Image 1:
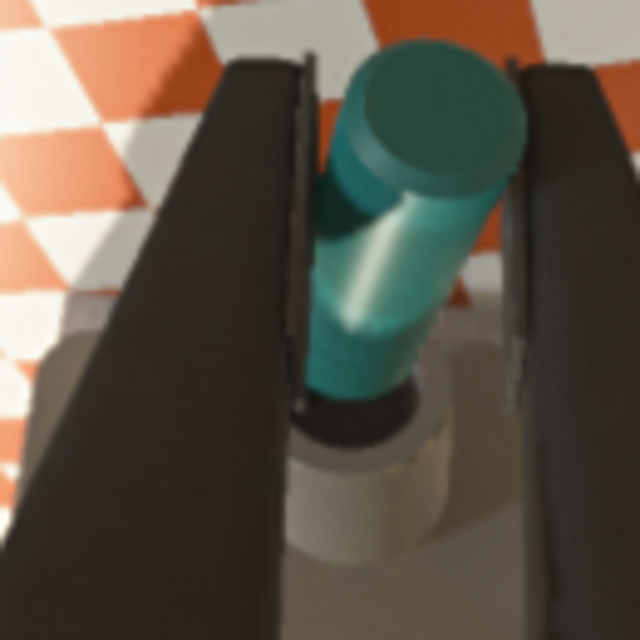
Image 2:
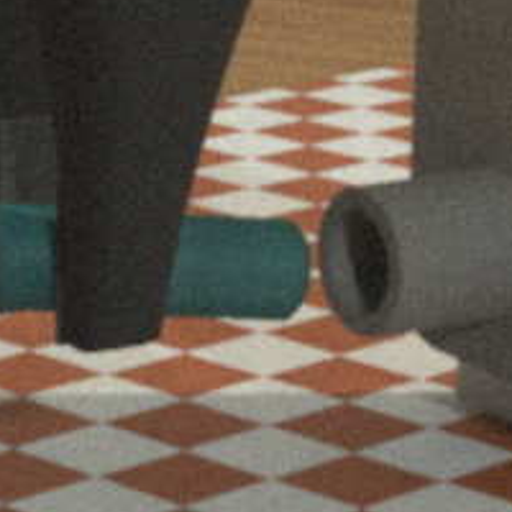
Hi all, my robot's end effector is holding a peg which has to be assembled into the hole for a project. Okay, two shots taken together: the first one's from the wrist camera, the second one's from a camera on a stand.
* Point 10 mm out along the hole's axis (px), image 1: (347, 340)
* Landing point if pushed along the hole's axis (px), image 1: (349, 388)
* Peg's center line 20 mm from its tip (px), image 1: (380, 255)
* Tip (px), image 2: (293, 270)
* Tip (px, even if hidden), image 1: (347, 337)
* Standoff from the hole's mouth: 11.2 mm
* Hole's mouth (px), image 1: (349, 386)
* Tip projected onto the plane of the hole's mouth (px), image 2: (358, 260)

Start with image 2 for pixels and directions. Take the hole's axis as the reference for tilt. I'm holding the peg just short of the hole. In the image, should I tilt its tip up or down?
Up

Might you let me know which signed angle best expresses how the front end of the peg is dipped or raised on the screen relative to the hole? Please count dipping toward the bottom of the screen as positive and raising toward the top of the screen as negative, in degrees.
+10°

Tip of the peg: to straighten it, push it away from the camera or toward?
Away

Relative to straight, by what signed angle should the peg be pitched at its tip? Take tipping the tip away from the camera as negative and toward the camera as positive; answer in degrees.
-7°
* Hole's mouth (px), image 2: (358, 262)
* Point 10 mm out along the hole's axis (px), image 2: (300, 271)
